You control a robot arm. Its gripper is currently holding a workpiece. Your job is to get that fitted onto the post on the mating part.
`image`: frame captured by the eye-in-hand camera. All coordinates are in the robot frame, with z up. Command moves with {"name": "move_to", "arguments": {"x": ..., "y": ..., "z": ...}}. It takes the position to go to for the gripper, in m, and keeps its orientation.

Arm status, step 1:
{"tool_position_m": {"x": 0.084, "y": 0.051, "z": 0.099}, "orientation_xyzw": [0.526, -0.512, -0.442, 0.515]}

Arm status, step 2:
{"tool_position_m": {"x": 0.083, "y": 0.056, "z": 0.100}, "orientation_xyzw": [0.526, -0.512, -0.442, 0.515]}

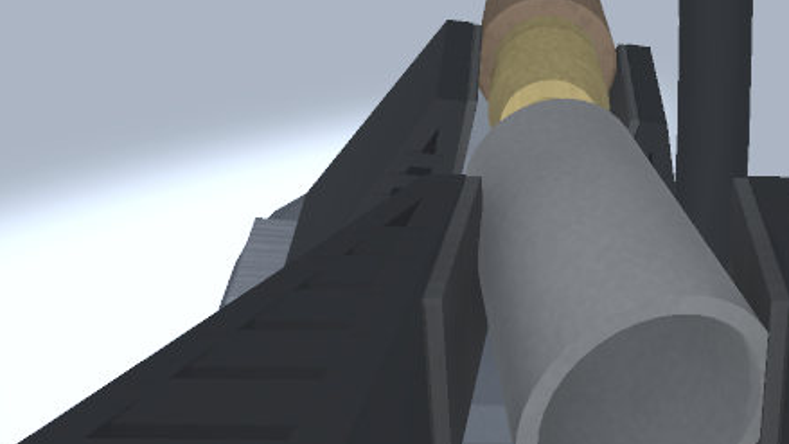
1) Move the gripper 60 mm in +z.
{"name": "move_to", "arguments": {"x": 0.083, "y": 0.056, "z": 0.160}}
